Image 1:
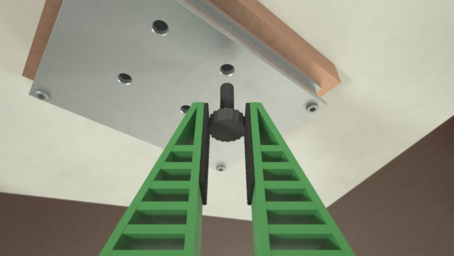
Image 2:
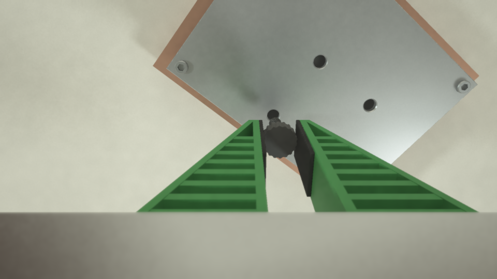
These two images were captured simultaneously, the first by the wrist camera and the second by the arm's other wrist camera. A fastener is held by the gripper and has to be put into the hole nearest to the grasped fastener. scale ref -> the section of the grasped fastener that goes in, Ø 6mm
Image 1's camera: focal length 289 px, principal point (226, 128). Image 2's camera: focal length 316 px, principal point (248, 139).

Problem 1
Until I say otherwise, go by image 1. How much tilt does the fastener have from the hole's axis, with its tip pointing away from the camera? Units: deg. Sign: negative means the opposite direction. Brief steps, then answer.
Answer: Tip at (227, 87)
20 mm back along its center line: (227, 122)
If it were straight, that would be at (227, 122)
The difference has a component of 0.0 px nearer to the camera
At about 1.64 px/mm, that's 0.0 / 1.64 = 0.0 mm
Its rear end leans asin(0.0 / 20) = 0° that way
=> 0
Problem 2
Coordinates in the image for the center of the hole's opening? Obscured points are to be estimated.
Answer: (227, 70)
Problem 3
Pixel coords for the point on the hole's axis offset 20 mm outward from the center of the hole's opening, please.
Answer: (227, 101)
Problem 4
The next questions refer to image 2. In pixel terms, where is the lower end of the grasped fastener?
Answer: (275, 123)
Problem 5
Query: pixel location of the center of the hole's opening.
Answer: (273, 115)
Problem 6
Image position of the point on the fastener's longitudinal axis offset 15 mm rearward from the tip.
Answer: (277, 134)
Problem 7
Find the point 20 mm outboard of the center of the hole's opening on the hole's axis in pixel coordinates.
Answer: (276, 129)
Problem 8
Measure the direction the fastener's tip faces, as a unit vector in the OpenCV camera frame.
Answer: [0.00, -0.38, 0.93]
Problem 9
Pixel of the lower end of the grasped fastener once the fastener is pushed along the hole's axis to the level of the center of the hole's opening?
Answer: (273, 115)
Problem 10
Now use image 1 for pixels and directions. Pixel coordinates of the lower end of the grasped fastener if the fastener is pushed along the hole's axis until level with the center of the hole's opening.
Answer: (227, 70)
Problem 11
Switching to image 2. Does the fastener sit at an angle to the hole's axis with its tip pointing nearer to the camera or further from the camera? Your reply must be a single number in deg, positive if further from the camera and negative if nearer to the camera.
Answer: 0
